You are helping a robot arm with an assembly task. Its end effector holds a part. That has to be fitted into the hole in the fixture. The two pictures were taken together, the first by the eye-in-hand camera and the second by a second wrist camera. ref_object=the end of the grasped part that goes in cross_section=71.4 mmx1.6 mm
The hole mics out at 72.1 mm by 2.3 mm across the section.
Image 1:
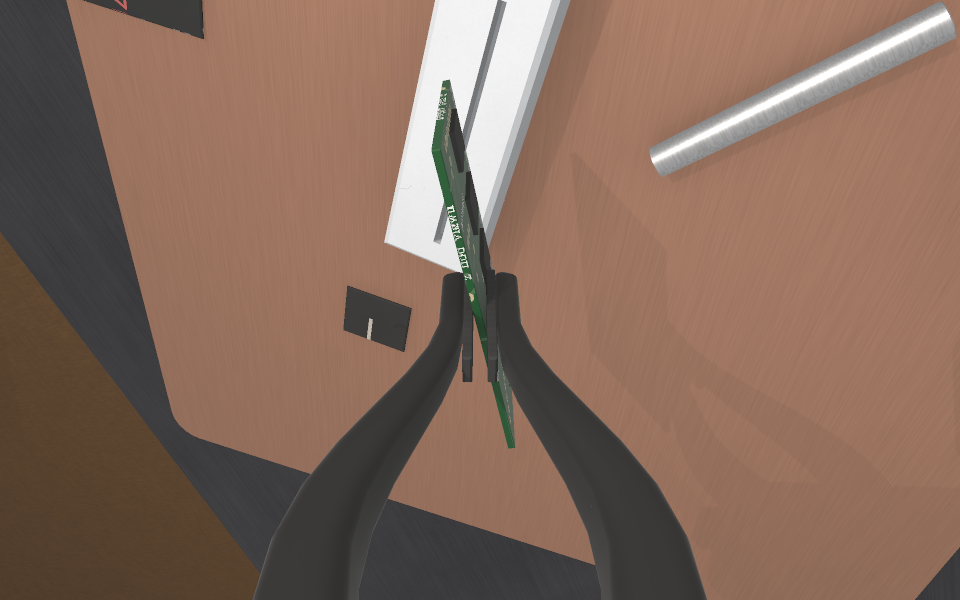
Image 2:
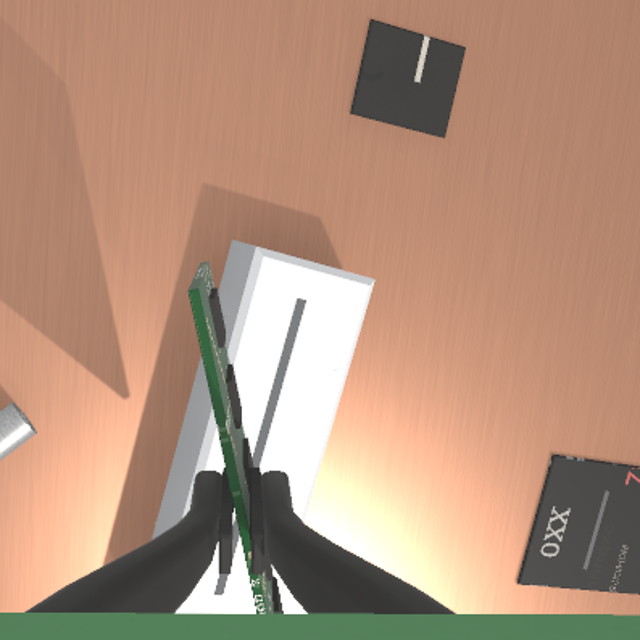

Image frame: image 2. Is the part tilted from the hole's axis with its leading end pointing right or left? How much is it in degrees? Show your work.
Leading end at (242, 442)
30 mm back along its center line: (241, 496)
If it were straight, that would be at (295, 494)
The difference has a component of 51.3 px left
At about 5.83 px/mm, that's 51.3 / 5.83 = 8.8 mm
Its back end leans asin(8.8 / 30) = 17° that way, so its leading end points right
=> 17 degrees right
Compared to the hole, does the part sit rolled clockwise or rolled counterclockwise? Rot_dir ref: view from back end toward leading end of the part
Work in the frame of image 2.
counterclockwise
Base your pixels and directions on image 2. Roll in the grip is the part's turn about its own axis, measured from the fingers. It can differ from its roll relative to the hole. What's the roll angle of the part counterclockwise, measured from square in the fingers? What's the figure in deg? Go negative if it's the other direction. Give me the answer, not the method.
12
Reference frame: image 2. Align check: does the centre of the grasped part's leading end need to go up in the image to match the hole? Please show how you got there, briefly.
Leading end at (242, 442), hole at (259, 450)
Gap along the axis ≈ 28.0 mm
Pushed straight in, it lands at (205, 407)
Its miss has a component of 48.5 px up in the image
Scale that way ≈ 4.25 px/mm
Offset = 48.5 / 4.25 = 11.4 mm
=> no
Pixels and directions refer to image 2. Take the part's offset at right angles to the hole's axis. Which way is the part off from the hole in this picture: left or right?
left
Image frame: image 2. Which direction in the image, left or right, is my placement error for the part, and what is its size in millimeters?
Left, 12.5 mm
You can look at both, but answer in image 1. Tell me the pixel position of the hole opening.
(465, 136)
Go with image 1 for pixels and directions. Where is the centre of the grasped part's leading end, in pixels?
(479, 225)
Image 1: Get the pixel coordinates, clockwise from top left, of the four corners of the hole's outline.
(497, 2), (505, 5), (440, 242), (433, 239)
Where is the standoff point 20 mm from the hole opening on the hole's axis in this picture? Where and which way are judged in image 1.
(440, 163)
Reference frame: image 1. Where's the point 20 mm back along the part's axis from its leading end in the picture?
(479, 267)
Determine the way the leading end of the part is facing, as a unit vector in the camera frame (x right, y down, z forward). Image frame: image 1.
[0.00, -0.56, 0.83]
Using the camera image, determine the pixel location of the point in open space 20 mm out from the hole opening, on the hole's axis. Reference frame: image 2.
(288, 478)
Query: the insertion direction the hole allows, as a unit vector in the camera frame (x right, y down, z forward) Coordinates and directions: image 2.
[-0.30, -0.23, 0.93]
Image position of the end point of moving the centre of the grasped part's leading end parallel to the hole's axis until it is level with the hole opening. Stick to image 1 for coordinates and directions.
(509, 180)
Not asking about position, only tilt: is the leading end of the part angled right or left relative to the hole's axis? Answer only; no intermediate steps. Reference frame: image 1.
left
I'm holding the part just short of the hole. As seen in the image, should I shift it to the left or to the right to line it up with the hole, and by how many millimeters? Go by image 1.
To the left, 12.6 mm
